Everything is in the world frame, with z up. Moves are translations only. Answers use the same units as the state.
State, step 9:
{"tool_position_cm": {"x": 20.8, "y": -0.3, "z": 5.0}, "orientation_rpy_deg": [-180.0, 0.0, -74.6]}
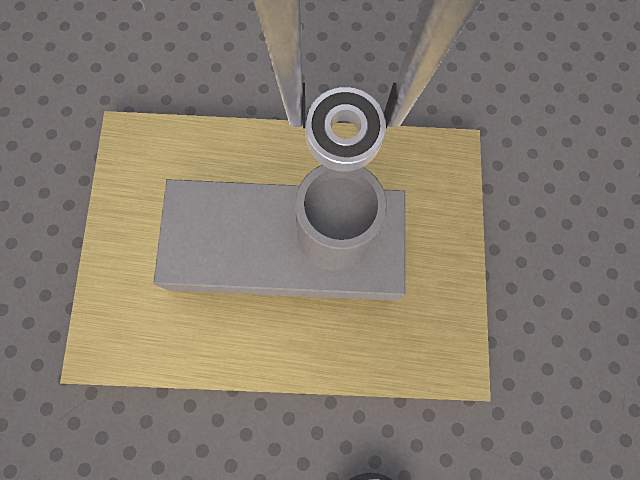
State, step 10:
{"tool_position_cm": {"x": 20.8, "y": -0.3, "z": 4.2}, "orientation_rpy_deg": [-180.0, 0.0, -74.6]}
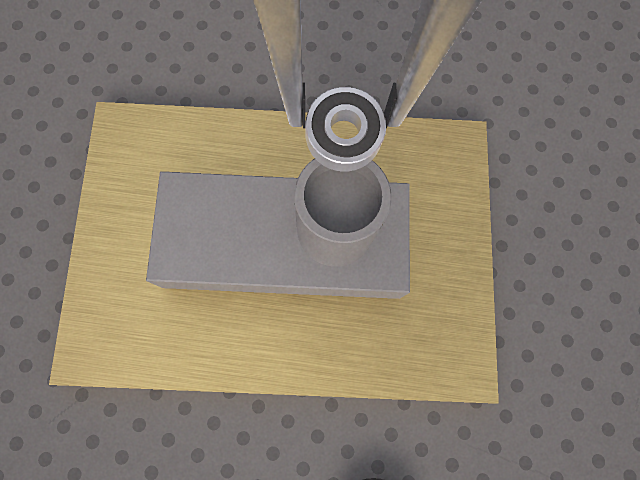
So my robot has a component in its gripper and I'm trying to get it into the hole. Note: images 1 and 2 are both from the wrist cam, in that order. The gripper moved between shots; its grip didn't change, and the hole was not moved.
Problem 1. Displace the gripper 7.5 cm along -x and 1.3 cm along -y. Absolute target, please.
{"x": 13.3, "y": -1.6, "z": 4.2}
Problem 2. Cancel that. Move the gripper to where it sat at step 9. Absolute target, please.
{"x": 20.8, "y": -0.3, "z": 5.0}
